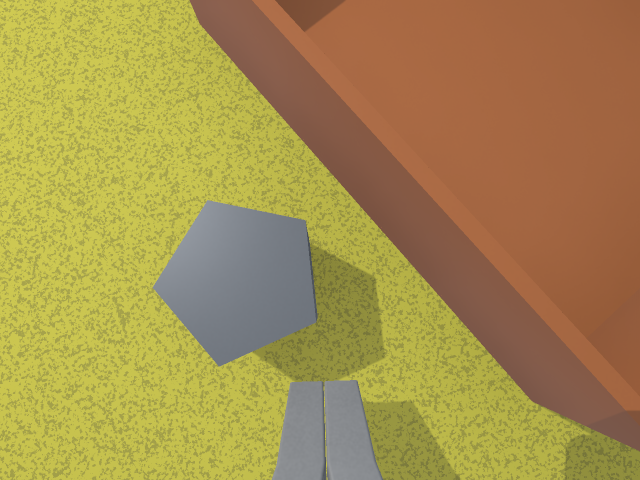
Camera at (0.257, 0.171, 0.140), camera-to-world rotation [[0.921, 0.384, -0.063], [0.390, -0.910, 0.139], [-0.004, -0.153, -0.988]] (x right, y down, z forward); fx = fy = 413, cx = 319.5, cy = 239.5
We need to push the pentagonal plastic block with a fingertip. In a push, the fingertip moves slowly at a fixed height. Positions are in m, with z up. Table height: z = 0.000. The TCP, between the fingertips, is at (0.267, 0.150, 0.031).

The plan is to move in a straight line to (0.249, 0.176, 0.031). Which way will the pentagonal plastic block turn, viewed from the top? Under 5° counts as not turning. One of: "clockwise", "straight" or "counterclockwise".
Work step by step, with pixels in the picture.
The push goes from (324, 396) to (300, 274).
In the picture, it goes mostly up.
The center of mass is at (253, 282). Projected to the push's height, it's at (245, 279).
The push's line passes right of the center of mass.
Pushing up, right of the center of mass, turns it counterclockwise.
Answer: counterclockwise

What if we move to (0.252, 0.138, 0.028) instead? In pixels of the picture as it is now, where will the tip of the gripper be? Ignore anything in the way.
(253, 412)

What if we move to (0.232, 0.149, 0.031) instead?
(199, 344)
